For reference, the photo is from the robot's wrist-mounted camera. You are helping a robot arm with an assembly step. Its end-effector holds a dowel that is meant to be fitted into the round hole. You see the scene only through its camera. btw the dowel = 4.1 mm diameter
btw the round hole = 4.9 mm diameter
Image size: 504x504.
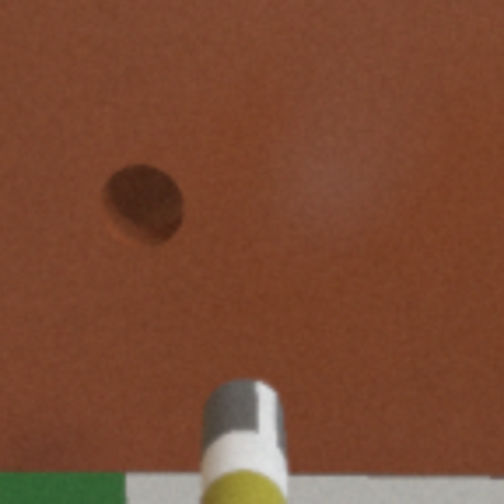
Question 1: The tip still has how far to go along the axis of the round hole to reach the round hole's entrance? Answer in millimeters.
15 mm

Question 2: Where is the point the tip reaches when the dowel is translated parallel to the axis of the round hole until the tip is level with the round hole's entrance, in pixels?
x=269, y=313

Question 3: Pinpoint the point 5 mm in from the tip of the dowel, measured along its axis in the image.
x=243, y=462

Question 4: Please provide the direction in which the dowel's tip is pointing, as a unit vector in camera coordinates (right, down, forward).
[0.03, -0.14, 0.99]

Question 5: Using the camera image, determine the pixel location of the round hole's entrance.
x=141, y=206

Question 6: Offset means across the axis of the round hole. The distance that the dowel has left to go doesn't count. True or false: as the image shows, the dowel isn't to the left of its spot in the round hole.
True

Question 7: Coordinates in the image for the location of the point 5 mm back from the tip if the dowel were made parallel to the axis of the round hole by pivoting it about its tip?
x=233, y=457

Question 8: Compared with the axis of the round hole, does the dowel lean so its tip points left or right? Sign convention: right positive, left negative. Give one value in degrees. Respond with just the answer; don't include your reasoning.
-7

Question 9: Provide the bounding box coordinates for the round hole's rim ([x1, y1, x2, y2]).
[99, 165, 184, 248]

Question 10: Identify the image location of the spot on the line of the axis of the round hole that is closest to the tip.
x=100, y=298

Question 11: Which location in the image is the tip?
x=243, y=417

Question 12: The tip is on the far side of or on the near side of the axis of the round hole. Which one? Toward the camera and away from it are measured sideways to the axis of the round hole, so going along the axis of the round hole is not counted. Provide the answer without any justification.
far side

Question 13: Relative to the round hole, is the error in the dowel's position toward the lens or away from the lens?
Away from the lens
